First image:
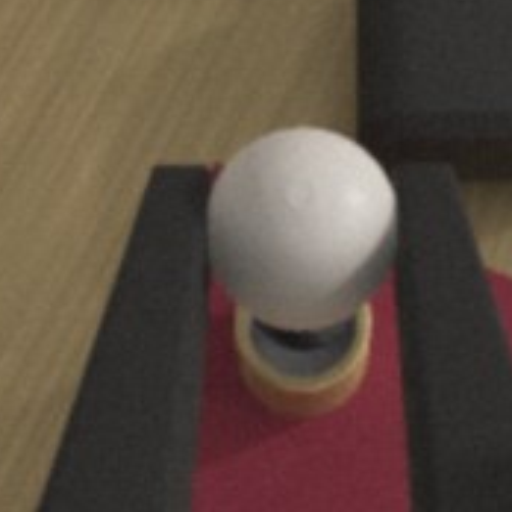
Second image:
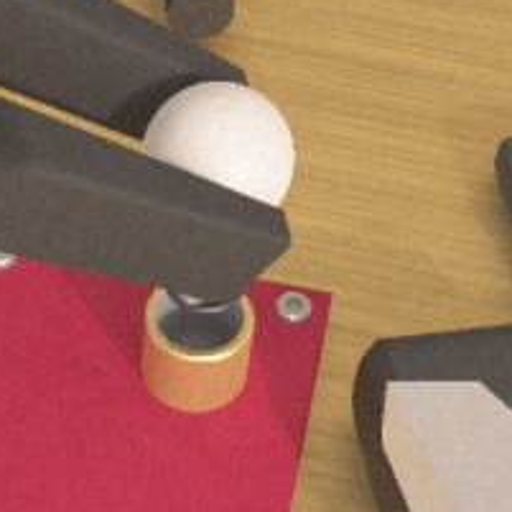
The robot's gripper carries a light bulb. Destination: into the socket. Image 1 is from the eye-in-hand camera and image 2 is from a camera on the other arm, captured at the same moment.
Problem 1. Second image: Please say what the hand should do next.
It's lined up and straight, so slide it straight in.

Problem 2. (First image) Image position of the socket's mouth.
(302, 319)

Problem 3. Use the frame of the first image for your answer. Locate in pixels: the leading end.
(302, 299)

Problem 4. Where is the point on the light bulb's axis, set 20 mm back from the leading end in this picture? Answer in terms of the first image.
(302, 241)

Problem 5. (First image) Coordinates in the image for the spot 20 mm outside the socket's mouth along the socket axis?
(302, 266)

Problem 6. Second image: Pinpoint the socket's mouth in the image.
(199, 315)

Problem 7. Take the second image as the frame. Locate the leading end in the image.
(204, 282)

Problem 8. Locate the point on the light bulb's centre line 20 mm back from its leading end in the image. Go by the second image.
(214, 183)

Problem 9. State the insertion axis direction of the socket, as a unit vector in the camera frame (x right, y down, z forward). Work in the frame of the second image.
[0.03, 0.56, 0.83]

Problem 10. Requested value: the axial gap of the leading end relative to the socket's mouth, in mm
7.4

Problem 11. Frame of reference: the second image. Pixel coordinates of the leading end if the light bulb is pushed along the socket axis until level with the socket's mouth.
(201, 314)

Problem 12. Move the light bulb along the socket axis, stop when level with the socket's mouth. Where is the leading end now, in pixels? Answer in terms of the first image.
(302, 317)

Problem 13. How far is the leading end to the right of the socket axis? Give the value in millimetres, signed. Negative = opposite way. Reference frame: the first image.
0.0

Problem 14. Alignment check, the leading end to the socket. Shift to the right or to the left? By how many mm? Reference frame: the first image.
0.0 mm
